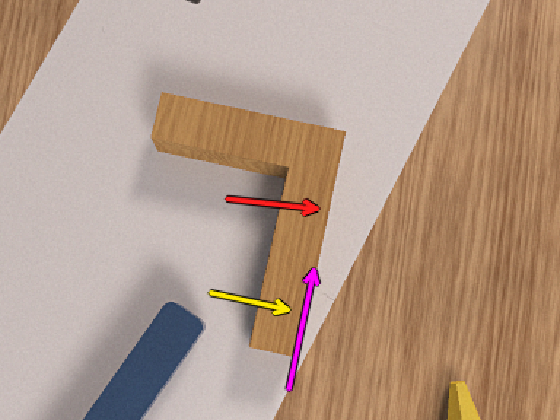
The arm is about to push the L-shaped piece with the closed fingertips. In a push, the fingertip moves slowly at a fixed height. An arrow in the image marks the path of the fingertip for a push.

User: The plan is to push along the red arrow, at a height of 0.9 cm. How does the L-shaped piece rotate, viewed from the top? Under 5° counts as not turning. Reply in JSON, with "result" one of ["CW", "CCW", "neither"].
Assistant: {"result": "neither"}
